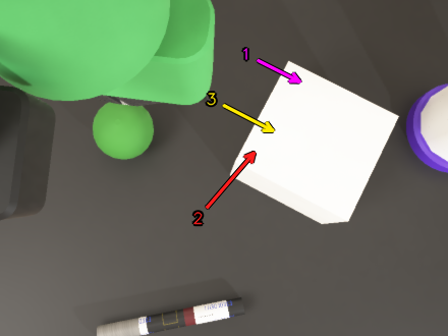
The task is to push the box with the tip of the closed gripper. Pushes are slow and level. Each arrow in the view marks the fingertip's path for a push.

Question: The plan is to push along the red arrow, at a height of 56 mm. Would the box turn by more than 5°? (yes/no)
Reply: yes
